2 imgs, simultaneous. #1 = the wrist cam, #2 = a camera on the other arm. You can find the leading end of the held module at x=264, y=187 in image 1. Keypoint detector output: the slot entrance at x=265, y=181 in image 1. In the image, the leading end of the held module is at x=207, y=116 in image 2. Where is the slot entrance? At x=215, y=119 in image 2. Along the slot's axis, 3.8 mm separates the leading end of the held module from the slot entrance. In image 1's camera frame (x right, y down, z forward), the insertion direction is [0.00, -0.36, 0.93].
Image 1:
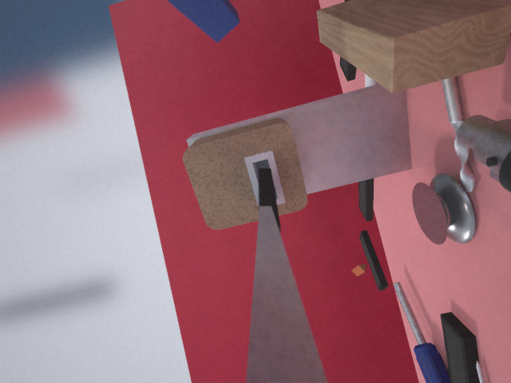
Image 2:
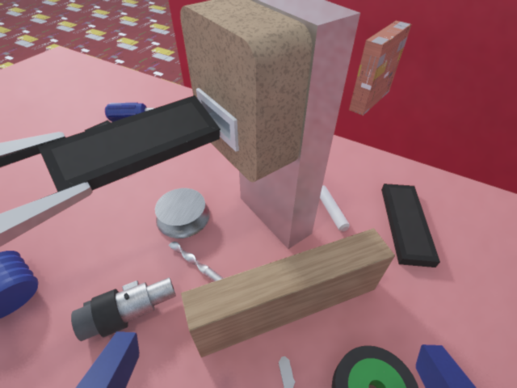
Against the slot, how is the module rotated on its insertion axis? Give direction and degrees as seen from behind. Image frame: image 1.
Clockwise 15°

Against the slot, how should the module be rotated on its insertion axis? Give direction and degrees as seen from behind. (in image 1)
Anticlockwise 15°

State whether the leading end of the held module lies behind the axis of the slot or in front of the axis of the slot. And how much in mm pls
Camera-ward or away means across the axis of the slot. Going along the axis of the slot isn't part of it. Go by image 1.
3.7 mm behind

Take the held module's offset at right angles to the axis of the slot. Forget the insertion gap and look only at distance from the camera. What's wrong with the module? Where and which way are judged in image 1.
Too far from the camera.

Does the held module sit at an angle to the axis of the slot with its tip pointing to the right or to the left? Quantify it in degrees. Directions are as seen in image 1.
0°
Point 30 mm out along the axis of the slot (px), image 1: x=266, y=195
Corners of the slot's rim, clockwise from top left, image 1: x=252, y=162, x=267, y=159, x=277, y=198, x=263, y=202
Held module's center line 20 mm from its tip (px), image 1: x=265, y=197
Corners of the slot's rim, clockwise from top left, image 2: x=201, y=99, x=229, y=124, x=230, y=140, x=203, y=115
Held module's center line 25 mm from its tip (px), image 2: x=169, y=130
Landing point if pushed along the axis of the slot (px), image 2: x=212, y=114
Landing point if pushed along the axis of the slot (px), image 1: x=264, y=185

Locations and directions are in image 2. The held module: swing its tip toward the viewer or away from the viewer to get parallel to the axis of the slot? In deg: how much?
1° away

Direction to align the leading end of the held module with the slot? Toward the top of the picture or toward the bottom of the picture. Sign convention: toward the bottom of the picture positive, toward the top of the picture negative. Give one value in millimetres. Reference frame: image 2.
+3.4
